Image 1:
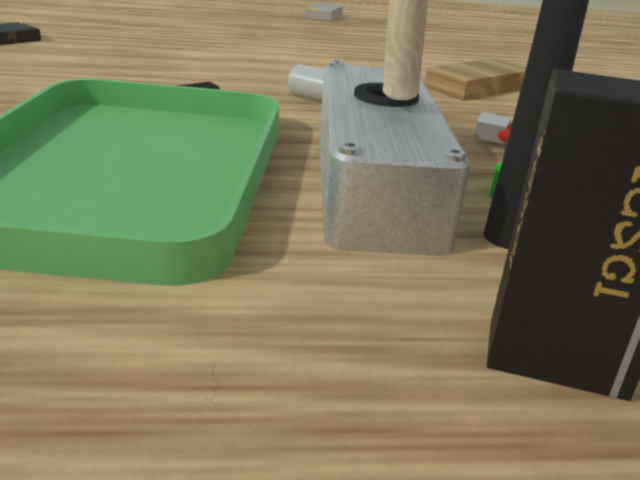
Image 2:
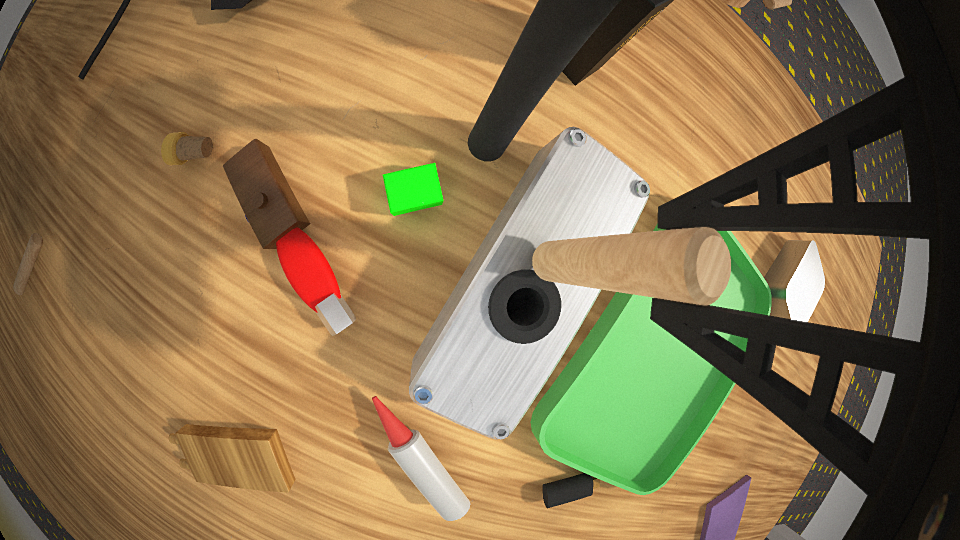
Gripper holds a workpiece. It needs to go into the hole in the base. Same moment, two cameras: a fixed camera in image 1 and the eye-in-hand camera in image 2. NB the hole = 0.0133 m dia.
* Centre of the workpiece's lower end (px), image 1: (400, 95)
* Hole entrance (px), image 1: (386, 91)
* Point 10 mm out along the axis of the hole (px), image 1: (390, 65)
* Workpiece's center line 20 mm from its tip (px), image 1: (405, 40)
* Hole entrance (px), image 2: (526, 307)
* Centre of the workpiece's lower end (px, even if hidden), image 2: (548, 261)
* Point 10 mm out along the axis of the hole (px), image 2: (535, 313)
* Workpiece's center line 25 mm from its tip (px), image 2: (588, 262)
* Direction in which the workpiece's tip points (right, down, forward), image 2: [-0.25, -0.04, 0.97]
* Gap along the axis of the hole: 3 mm
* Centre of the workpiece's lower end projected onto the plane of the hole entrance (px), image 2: (545, 260)
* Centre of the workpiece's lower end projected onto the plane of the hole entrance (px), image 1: (399, 104)
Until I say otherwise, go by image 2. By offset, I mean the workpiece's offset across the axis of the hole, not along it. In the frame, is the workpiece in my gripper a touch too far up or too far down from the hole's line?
up
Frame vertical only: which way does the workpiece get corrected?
Toward the bottom
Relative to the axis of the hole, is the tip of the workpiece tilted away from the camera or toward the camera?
Toward
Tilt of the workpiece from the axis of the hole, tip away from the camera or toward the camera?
Toward
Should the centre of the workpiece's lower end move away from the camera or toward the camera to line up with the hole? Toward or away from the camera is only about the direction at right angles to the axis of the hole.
Toward
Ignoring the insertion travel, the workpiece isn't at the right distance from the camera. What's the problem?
It's too far from the camera.
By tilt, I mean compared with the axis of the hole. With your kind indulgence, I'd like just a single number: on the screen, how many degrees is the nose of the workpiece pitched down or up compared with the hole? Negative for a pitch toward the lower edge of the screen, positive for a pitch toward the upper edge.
-3°
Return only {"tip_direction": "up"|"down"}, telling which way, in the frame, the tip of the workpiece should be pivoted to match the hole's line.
{"tip_direction": "up"}
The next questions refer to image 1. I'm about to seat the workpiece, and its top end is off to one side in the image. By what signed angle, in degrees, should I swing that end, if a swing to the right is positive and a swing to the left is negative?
3°
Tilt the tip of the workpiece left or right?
Left
